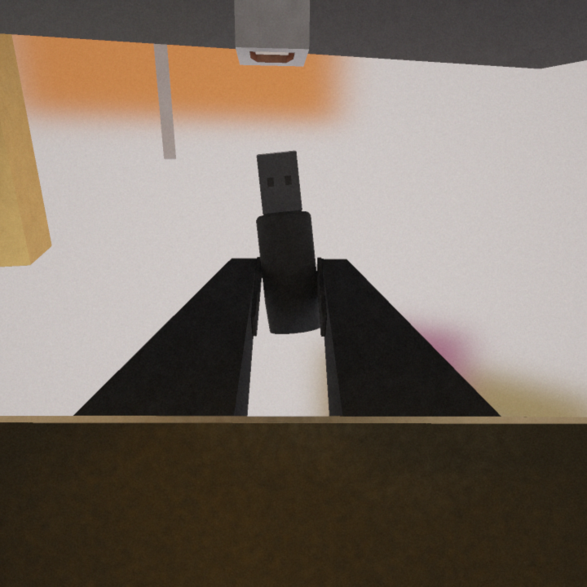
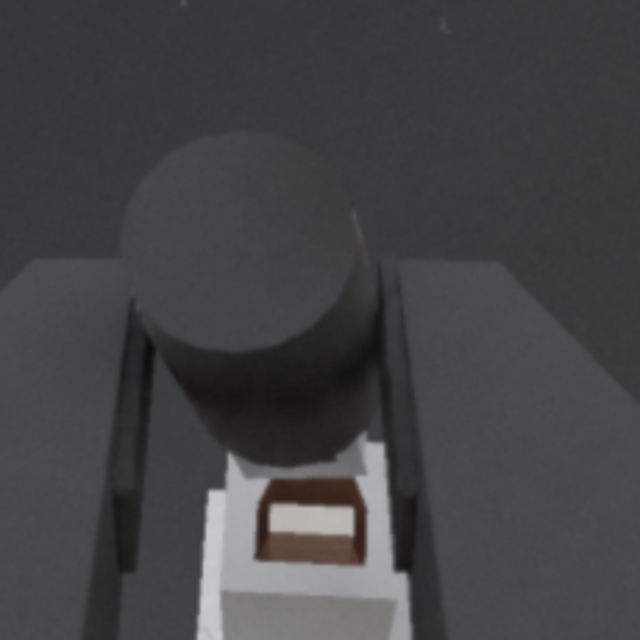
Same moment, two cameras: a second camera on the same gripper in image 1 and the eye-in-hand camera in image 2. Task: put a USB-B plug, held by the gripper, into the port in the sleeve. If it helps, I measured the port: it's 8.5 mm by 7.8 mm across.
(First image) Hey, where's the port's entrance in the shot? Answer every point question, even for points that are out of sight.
[272, 57]
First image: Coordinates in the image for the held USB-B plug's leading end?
[277, 156]
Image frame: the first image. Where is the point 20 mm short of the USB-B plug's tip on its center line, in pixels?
[287, 253]
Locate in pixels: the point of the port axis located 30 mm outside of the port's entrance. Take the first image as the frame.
[272, 212]
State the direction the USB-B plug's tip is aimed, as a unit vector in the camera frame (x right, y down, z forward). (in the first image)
[-0.10, -0.99, -0.08]
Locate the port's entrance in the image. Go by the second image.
[312, 515]
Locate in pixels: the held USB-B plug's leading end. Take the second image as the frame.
[305, 424]
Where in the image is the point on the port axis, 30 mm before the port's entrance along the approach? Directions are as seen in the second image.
[325, 331]
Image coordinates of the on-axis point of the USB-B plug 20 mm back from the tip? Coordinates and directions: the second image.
[274, 339]
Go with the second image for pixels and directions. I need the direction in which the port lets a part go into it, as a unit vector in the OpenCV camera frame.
[-0.01, 0.43, 0.90]
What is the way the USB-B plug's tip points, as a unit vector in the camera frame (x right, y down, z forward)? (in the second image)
[0.10, 0.25, 0.96]
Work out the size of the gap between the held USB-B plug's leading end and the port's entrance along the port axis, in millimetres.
19 mm
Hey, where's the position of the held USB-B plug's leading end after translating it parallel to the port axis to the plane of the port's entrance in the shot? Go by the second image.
[299, 526]
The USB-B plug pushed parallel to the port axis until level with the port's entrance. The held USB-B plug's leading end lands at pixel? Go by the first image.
[276, 56]
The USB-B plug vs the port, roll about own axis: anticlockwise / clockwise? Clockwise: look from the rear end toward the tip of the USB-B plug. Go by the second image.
anticlockwise
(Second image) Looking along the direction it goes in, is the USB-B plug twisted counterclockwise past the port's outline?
Yes.
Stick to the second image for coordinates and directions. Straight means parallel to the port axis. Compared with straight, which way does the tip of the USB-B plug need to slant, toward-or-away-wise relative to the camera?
Toward the camera
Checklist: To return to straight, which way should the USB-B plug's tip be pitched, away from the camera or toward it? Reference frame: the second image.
The tip should be pitched 12° toward the camera.
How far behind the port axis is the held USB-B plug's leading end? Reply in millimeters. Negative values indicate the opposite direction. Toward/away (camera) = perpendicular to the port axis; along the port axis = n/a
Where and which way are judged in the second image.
-1
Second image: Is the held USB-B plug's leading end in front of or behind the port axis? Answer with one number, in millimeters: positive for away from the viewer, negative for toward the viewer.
-1
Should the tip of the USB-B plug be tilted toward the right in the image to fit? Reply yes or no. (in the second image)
no
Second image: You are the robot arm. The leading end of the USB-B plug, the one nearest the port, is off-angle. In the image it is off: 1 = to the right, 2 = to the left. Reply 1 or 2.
1
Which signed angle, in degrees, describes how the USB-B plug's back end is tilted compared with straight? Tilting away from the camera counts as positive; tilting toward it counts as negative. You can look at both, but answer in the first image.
-11°
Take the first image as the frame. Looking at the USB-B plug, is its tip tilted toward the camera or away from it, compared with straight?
away
